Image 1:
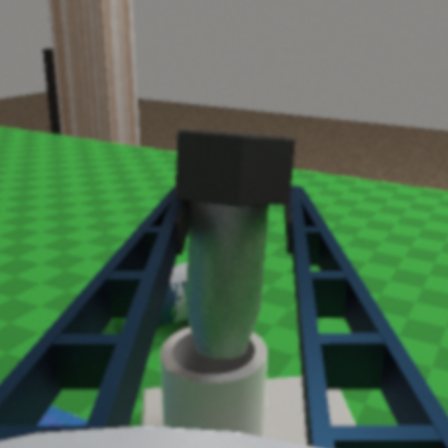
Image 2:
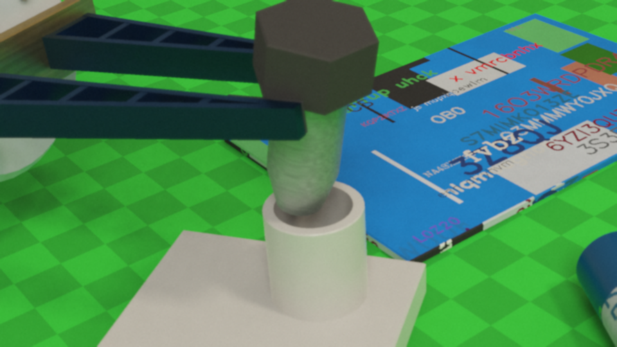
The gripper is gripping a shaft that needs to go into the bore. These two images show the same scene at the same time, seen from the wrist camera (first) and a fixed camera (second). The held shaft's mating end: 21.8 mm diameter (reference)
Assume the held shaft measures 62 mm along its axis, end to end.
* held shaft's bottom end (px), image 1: [220, 348]
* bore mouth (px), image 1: [213, 349]
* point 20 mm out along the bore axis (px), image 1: [213, 289]
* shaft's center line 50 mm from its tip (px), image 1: [231, 177]
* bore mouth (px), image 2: [313, 205]
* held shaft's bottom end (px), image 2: [299, 200]
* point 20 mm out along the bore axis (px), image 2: [308, 149]
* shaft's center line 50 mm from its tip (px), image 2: [313, 62]
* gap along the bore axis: 0.26 cm
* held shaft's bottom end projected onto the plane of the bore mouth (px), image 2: [300, 207]
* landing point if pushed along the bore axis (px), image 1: [220, 356]
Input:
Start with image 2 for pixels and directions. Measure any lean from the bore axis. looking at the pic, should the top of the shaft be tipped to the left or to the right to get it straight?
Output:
left
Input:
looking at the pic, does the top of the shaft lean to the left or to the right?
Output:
right
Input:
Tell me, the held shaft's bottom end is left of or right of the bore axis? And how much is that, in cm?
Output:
left, 0.40 cm
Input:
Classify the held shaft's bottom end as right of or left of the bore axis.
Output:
left
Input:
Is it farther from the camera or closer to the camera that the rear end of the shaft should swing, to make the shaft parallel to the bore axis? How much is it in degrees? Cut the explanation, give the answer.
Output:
farther, 8.1 degrees
